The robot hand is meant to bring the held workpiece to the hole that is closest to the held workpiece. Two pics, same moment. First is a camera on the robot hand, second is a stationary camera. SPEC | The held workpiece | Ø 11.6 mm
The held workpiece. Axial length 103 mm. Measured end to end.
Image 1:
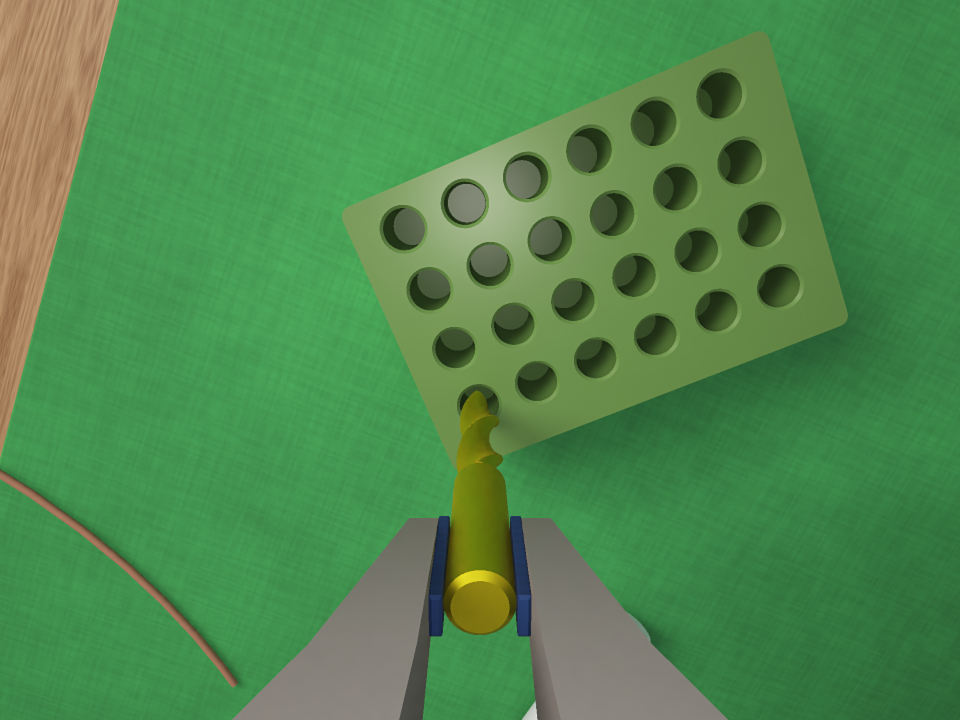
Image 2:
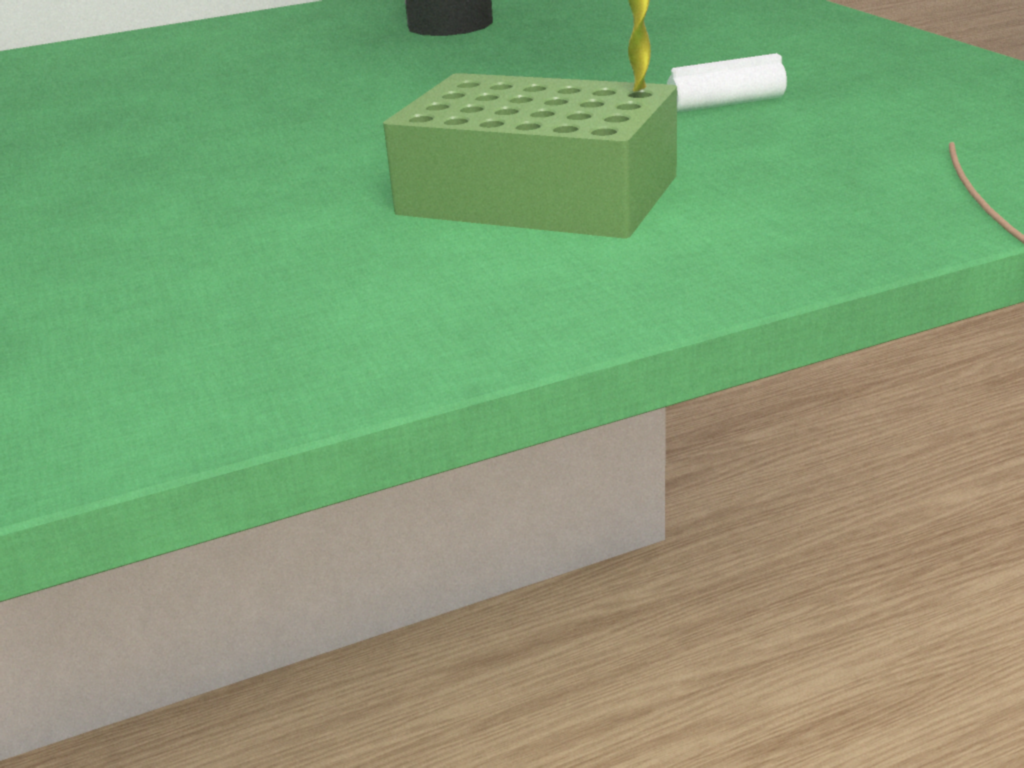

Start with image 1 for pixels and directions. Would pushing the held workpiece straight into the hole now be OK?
Yes. It's lined up and straight, so guide it straight in.
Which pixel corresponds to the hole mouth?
(479,405)
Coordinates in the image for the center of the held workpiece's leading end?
(479,408)
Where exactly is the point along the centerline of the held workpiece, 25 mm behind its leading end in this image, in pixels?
(479,436)
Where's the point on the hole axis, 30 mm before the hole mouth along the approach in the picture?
(479,439)
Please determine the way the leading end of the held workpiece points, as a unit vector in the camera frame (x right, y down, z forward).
[0.00, -0.23, 0.97]
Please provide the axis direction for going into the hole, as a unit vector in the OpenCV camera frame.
[0.00, -0.23, 0.97]
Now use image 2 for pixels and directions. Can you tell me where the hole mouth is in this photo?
(639,93)
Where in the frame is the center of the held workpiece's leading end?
(639,88)
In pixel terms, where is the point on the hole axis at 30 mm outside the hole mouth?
(639,35)
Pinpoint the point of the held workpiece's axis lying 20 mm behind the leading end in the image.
(639,49)
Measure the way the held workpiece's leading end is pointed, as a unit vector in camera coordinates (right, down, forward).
[0.07, 0.86, 0.51]
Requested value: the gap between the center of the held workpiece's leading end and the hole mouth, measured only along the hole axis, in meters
0.0029
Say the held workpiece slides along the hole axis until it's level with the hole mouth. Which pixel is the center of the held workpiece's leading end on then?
(639,93)
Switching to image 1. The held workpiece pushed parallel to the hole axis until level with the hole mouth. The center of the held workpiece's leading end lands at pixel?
(479,405)
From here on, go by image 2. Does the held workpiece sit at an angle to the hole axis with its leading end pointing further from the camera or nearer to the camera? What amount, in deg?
0°
